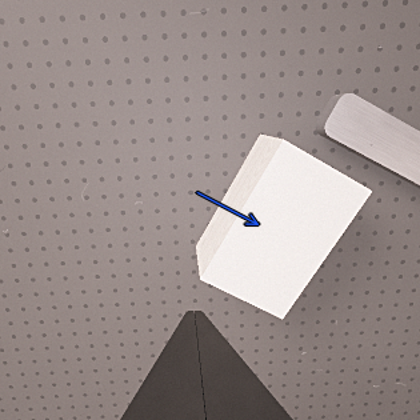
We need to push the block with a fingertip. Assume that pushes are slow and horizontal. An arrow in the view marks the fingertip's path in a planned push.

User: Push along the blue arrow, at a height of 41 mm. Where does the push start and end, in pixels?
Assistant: From [197, 192] to [257, 224]

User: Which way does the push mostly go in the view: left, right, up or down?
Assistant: right

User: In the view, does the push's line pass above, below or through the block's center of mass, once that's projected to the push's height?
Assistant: Through it

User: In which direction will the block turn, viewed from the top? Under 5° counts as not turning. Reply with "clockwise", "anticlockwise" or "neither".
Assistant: neither
